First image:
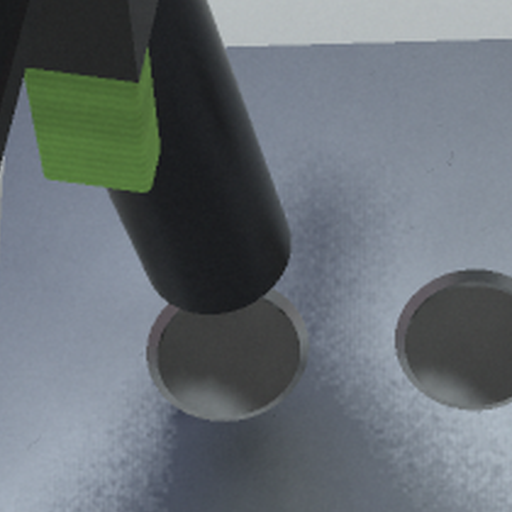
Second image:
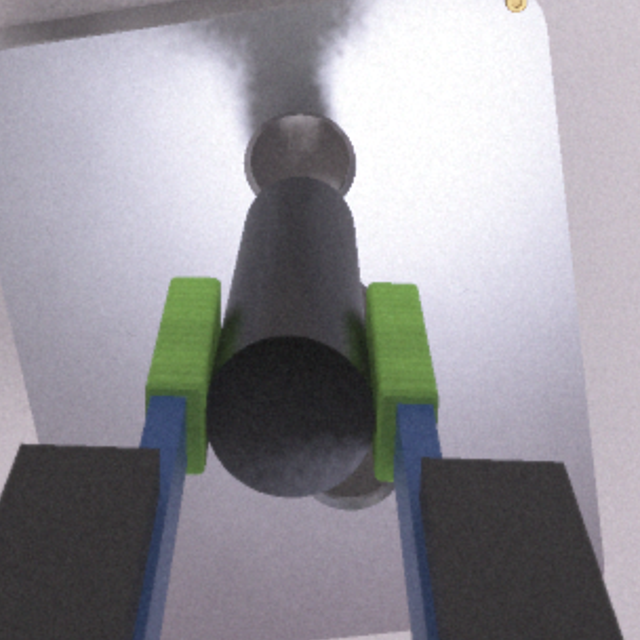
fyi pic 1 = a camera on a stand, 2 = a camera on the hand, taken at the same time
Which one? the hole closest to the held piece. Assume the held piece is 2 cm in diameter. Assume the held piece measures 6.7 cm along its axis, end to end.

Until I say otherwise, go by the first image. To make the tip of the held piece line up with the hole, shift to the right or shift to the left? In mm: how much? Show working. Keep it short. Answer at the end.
Tip at (218, 249), hole at (228, 348)
Gap along the axis ≈ 28.7 mm
Pushed straight in, it lands at (234, 349)
Its miss has a component of 6.8 px to the right
Scale that way ≈ 7.03 px/mm
Offset = 6.8 / 7.03 = 1.0 mm
Answer: 1.0 mm left
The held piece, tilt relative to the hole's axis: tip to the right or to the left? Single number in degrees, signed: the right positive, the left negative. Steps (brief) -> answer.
Tip at (218, 249)
30 mm back along its center line: (167, 128)
If it were straight, that would be at (197, 128)
The difference has a component of 29.5 px to the left
At about 8.19 px/mm, that's 29.5 / 8.19 = 3.6 mm
Its rear end leans asin(3.6 / 30) = 7° that way, so its tip points to the right
Answer: 7
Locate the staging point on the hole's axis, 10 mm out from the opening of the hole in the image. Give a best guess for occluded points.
(222, 315)
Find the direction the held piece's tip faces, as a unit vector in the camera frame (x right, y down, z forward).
[0.06, 0.49, 0.87]
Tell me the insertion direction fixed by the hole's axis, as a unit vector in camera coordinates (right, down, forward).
[-0.06, 0.49, 0.87]
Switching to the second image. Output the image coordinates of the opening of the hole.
(300, 164)
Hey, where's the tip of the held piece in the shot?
(299, 230)
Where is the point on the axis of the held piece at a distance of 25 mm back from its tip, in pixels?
(296, 282)
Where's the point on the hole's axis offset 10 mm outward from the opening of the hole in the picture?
(299, 183)
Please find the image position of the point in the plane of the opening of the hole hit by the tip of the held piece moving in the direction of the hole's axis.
(300, 169)
